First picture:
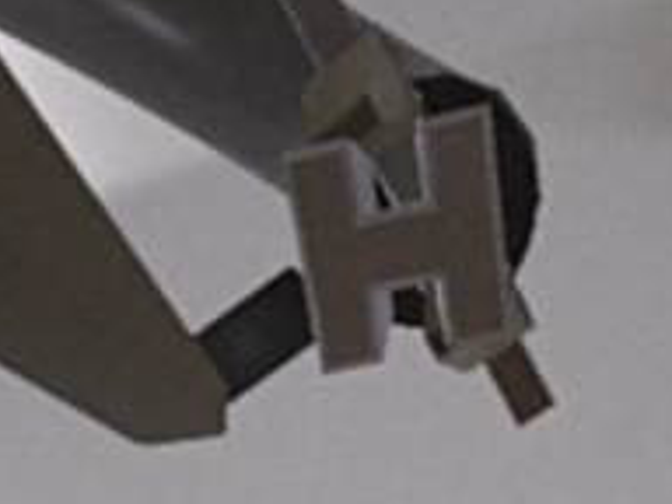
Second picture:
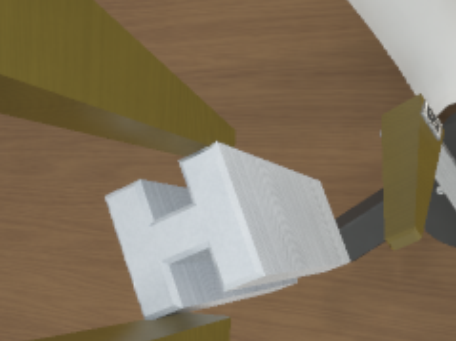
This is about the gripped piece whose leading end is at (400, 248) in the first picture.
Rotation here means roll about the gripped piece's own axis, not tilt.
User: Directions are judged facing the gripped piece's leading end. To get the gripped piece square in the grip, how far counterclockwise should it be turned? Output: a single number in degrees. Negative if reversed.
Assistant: 23

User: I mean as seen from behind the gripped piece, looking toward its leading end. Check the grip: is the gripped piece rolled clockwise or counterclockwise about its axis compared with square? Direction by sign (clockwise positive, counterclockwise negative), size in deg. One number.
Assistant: -23

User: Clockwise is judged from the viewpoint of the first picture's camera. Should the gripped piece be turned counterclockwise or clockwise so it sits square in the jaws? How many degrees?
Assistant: 23 degrees counterclockwise

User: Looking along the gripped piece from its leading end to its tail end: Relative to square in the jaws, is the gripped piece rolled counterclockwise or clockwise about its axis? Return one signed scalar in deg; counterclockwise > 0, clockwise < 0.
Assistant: -23
